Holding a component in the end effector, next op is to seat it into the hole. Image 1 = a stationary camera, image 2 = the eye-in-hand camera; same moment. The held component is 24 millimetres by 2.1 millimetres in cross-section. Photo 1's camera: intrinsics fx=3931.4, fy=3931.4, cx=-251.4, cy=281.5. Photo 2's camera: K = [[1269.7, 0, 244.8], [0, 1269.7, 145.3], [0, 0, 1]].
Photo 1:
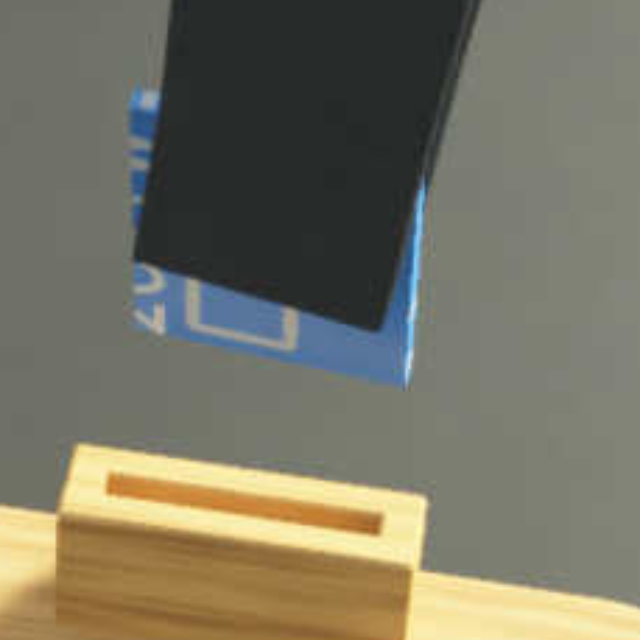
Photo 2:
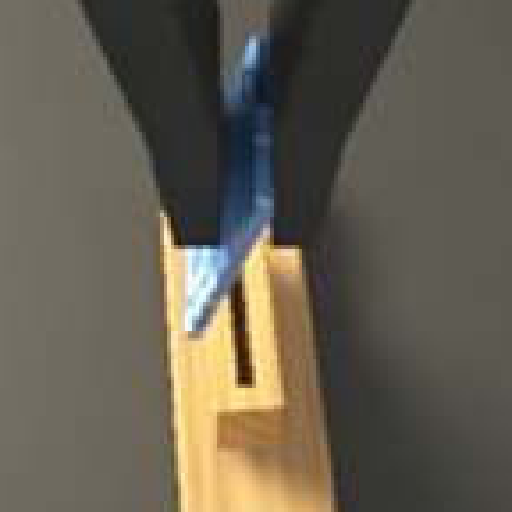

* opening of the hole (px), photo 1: (241, 503)
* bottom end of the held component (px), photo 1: (272, 349)
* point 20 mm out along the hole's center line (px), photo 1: (254, 331)
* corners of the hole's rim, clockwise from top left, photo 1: (107, 472), (382, 514), (378, 534), (102, 492)
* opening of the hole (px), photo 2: (239, 304)
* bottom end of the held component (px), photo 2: (194, 256)
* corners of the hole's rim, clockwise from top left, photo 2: (222, 229), (240, 227), (257, 385), (237, 387)
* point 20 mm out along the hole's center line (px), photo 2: (240, 234)
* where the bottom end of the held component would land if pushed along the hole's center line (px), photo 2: (196, 301)
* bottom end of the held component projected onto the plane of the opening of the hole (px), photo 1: (263, 460)
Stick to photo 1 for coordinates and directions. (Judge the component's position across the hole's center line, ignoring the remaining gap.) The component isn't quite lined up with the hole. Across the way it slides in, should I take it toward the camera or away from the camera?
toward
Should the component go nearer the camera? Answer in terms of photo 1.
Yes
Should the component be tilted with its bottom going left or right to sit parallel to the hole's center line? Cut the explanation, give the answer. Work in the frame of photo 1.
left
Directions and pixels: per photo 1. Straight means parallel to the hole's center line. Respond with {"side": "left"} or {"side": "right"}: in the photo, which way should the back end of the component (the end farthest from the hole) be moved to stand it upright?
{"side": "right"}
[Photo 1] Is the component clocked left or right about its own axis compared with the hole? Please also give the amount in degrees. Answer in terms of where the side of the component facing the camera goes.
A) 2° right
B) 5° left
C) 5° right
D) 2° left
B
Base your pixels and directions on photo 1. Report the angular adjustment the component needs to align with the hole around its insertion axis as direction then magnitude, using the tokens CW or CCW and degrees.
CCW 5
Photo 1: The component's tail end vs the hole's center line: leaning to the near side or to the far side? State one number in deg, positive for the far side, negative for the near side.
-15
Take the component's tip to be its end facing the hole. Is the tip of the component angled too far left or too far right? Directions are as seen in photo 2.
Too far left
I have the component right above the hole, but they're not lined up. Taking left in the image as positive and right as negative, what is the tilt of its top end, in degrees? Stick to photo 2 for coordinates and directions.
-15°
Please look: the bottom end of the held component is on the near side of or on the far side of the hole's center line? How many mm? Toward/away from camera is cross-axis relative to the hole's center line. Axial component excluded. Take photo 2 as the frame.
1 mm to the far side
